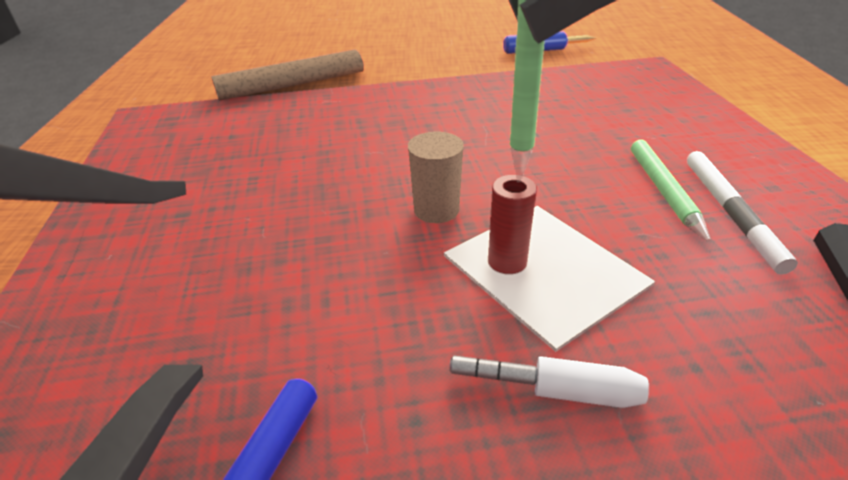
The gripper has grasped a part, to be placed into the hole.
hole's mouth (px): x=514, y=186
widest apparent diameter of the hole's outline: 25 px
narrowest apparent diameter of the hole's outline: 14 px
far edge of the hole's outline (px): x=515, y=179
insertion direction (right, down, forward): [0.03, 0.77, 0.63]
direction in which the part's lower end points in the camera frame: [0.05, 0.78, 0.63]
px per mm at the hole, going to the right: 2.6
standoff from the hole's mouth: 2.2 mm
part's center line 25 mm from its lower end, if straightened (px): x=525, y=122
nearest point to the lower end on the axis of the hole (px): x=515, y=181
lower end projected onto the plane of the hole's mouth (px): x=518, y=185
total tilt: 1 degree
